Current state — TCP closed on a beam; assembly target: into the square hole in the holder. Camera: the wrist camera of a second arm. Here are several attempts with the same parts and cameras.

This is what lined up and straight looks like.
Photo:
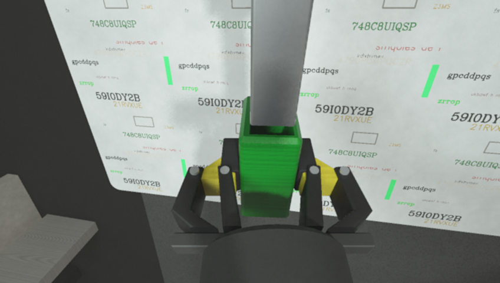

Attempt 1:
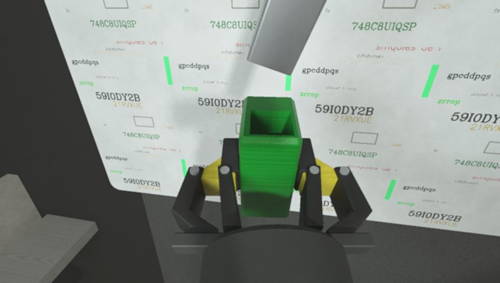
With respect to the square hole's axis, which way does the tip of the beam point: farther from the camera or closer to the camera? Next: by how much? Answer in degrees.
0°
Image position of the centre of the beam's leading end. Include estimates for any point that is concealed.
(269, 59)
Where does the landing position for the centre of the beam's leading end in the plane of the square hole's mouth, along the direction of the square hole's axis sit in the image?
(266, 111)

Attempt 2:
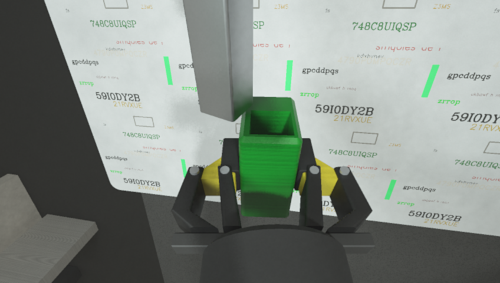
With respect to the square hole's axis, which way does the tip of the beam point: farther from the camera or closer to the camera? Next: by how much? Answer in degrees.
0°
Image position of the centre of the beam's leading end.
(227, 107)
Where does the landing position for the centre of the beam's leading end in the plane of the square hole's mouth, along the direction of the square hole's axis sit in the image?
(227, 112)

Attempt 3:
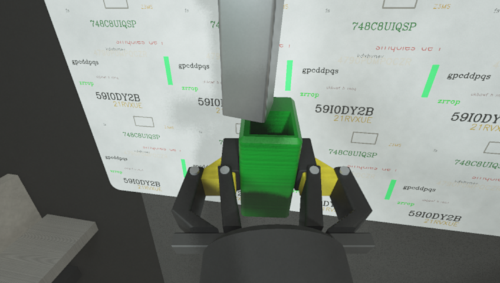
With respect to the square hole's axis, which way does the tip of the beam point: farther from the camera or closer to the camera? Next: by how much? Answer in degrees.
0°
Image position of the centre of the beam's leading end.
(248, 107)
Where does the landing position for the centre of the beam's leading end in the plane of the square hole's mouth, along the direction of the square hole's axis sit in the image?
(248, 119)

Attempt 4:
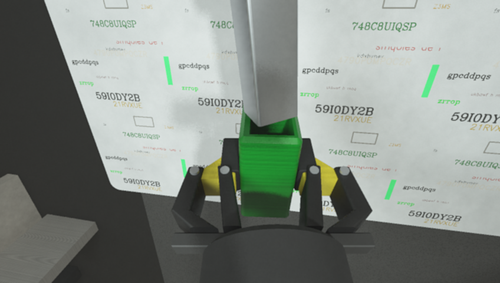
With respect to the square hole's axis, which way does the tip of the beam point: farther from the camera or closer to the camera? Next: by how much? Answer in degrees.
closer, 7°
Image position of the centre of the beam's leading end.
(269, 113)
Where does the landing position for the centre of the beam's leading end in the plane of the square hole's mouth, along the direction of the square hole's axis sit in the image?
(269, 120)

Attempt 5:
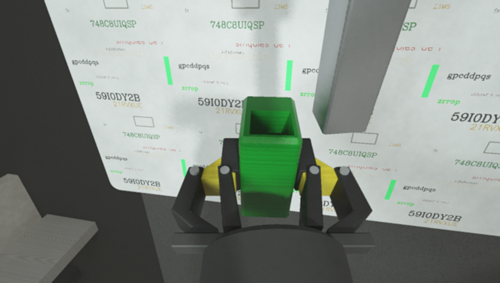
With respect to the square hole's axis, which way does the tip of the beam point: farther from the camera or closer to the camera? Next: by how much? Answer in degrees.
farther, 2°
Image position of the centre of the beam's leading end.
(337, 120)
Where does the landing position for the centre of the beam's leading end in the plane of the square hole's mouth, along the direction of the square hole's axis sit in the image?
(336, 123)

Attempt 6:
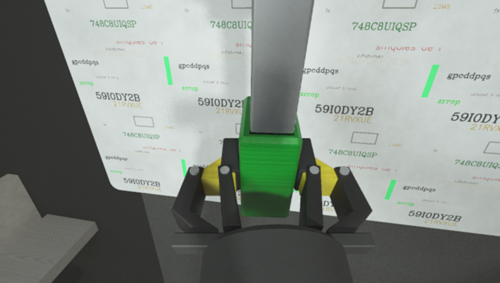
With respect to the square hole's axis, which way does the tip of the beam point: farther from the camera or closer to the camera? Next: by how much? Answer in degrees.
0°
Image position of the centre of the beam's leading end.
(271, 120)
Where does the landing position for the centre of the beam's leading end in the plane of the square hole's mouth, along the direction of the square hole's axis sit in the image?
(271, 122)

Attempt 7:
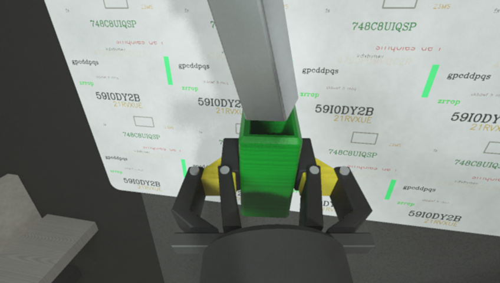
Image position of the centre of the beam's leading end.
(272, 108)
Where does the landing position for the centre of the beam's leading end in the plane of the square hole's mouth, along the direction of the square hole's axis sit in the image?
(271, 122)
